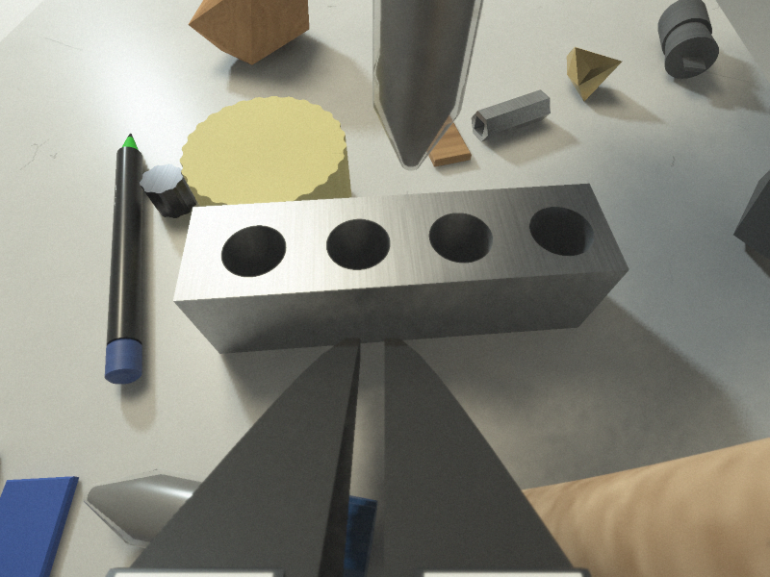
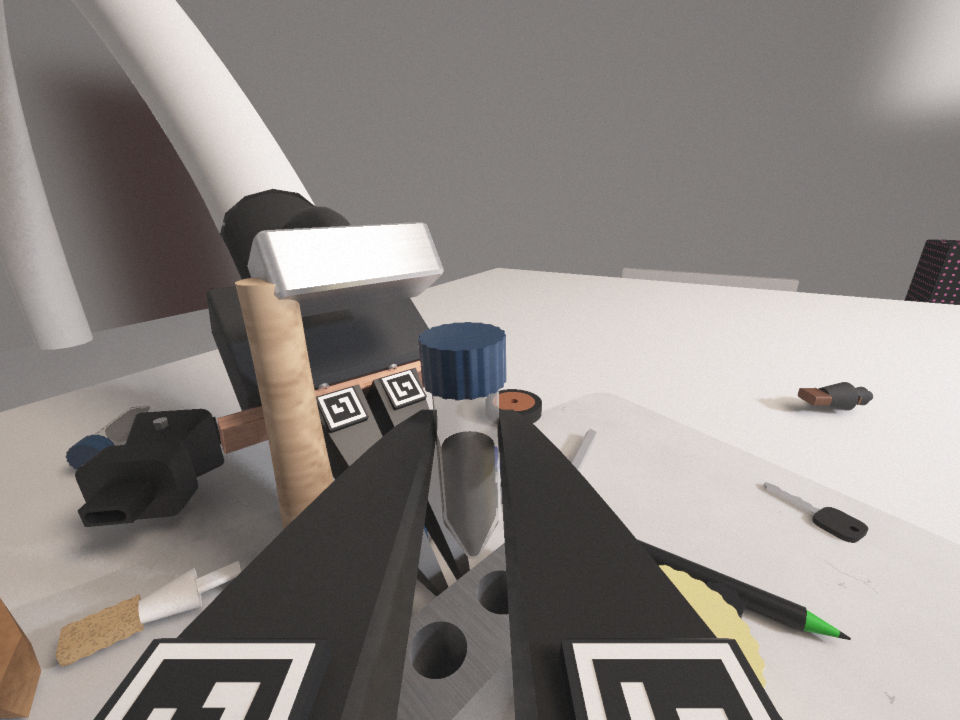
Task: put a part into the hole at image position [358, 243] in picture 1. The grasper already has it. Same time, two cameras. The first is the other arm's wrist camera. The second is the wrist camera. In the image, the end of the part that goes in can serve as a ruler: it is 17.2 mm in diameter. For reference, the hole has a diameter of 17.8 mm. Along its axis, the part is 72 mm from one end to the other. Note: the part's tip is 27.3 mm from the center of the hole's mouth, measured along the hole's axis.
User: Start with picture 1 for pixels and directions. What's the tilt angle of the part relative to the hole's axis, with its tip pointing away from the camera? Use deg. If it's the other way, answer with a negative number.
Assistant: 0

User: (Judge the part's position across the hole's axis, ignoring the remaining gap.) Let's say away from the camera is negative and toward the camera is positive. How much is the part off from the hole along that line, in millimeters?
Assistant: -1.0 mm

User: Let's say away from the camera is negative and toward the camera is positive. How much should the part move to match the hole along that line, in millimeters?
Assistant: +1.0 mm

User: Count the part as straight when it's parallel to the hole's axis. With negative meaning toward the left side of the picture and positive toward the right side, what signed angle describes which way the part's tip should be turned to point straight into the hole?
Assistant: +2°
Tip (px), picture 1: (410, 163)
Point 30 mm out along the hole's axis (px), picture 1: (350, 158)
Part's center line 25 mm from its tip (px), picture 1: (422, 51)
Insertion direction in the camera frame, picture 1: [0.00, 0.52, 0.85]
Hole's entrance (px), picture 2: (501, 591)
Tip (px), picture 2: (473, 553)
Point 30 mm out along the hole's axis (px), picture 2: (502, 524)
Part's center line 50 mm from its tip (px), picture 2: (466, 412)
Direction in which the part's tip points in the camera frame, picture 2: [0.03, 0.92, 0.38]
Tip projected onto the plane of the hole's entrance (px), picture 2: (474, 616)
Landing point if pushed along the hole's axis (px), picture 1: (405, 239)

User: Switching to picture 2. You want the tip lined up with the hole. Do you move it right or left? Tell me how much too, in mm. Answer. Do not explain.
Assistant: Right, 9.2 mm

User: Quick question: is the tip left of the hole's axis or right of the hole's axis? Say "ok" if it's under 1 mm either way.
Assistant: Left

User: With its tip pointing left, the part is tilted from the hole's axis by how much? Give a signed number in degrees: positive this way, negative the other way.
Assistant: -1
